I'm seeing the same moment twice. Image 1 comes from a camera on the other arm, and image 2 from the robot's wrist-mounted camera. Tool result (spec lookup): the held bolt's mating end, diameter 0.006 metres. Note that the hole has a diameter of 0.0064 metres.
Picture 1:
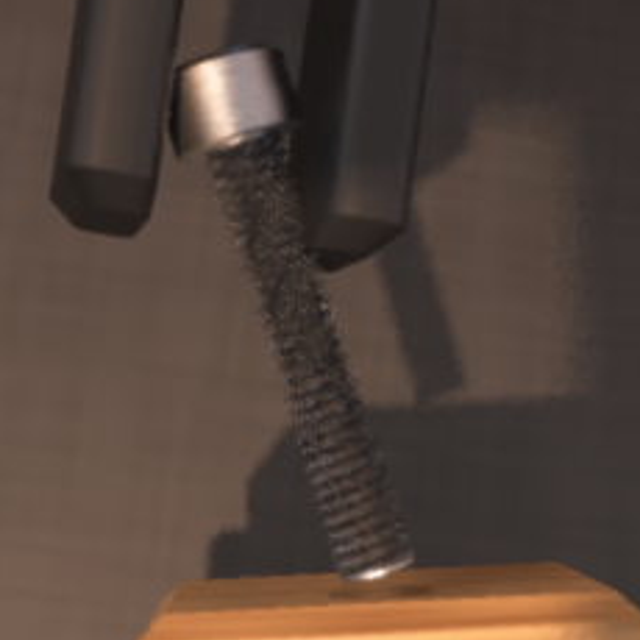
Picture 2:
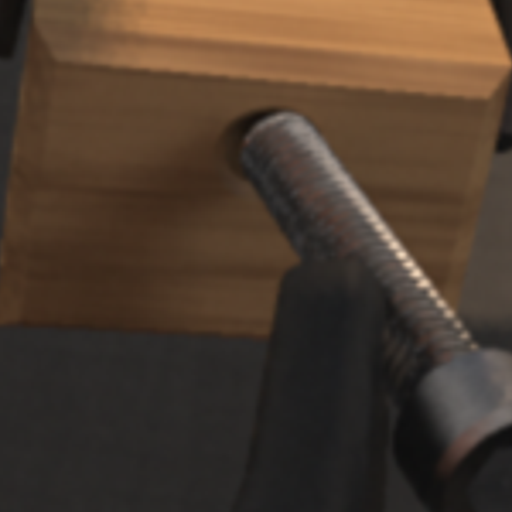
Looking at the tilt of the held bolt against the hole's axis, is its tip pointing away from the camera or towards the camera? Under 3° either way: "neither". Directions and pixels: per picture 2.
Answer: neither
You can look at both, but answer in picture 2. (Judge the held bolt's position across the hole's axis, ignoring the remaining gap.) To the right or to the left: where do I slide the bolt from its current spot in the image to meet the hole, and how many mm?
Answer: To the left, 1 mm
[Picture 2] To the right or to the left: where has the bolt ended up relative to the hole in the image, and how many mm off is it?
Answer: To the right, 1 mm
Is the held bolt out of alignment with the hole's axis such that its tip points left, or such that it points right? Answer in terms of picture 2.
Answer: Left
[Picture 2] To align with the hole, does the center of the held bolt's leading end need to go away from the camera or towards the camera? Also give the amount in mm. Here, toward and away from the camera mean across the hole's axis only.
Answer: Away, 2 mm
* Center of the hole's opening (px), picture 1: [381, 592]
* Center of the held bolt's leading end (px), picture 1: [379, 570]
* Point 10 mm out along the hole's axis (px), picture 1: [376, 454]
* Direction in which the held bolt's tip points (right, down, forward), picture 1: [0.30, 0.95, 0.09]
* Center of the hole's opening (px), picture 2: [269, 154]
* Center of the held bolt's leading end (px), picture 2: [277, 148]
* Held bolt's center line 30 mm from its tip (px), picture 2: [454, 402]
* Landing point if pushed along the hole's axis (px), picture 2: [276, 135]
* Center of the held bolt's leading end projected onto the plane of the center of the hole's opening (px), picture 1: [380, 595]
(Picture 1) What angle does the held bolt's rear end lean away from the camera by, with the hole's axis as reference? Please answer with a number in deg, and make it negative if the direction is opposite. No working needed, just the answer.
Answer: -4.1
